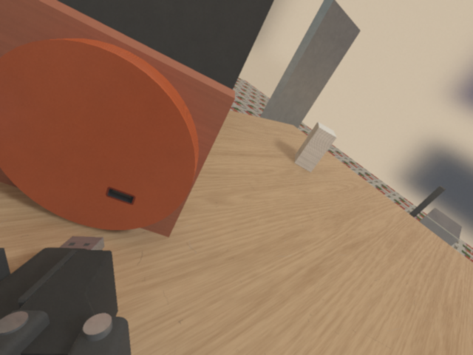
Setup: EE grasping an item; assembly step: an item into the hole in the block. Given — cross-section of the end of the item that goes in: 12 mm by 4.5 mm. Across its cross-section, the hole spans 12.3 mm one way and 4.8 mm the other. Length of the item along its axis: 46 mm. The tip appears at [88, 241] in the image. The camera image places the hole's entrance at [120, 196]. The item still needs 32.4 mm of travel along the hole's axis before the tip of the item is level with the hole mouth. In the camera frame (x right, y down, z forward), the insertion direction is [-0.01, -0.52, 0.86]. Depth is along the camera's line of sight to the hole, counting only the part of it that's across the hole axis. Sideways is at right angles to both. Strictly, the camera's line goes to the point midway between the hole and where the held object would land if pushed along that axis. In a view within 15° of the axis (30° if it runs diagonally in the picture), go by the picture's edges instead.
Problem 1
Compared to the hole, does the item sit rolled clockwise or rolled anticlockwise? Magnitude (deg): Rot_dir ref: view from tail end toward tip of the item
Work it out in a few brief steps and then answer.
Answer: Across its tip, its midline runs from [73, 240] to [104, 241]
Matched to the hole, that would run from [73, 235] to [103, 247]
So it's rolled about 23° anticlockwise
So: anticlockwise, 23 degrees
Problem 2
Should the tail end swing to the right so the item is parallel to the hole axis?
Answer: yes
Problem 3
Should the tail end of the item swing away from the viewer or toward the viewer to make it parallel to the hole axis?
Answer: away
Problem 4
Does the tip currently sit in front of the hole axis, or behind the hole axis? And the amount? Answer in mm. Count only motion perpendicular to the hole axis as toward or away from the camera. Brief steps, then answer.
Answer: Tip at [88, 241], hole at [120, 196]
Gap along the axis ≈ 32.4 mm
Pushed straight in, it lands at [121, 193]
Its miss has a component of 2.3 px toward the viewer
Scale that way ≈ 1.53 px/mm
Offset = 2.3 / 1.53 = 1.5 mm
So: in front, 1.5 mm
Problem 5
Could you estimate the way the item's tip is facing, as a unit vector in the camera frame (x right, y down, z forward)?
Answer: [-0.02, -0.29, 0.96]
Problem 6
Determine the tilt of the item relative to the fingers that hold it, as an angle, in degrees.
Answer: 0 degrees
